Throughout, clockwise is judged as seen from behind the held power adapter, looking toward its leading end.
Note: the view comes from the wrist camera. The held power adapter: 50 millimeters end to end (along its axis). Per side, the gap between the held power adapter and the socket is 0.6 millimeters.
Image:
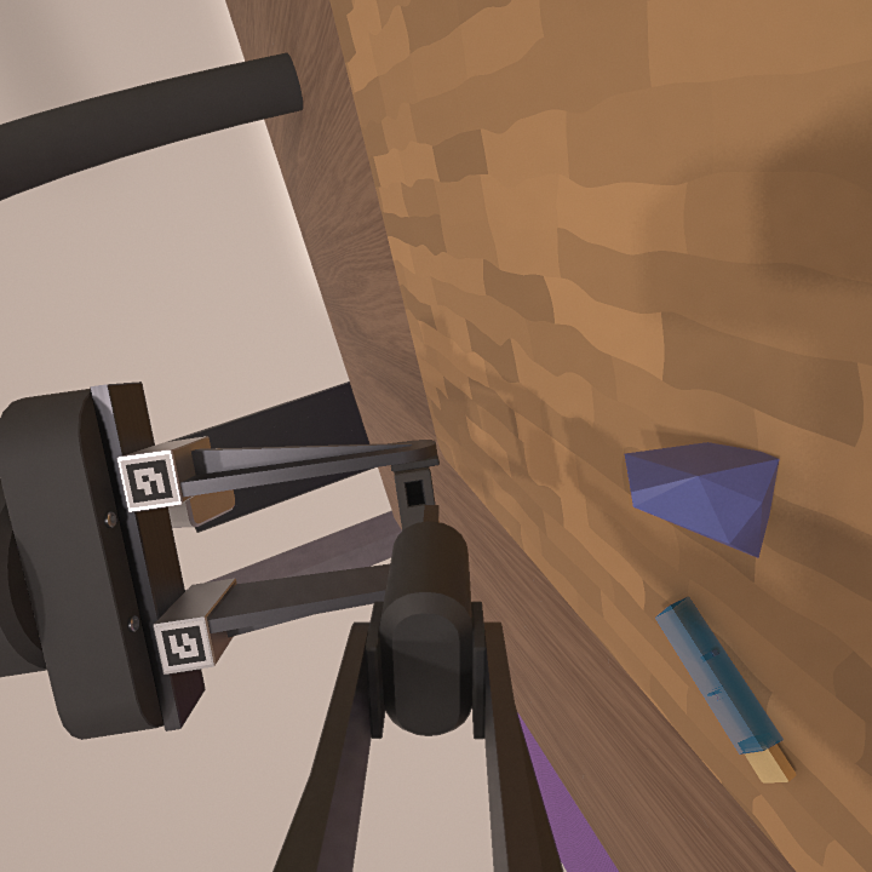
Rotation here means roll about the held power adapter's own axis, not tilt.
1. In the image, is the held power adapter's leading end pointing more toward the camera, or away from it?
Away
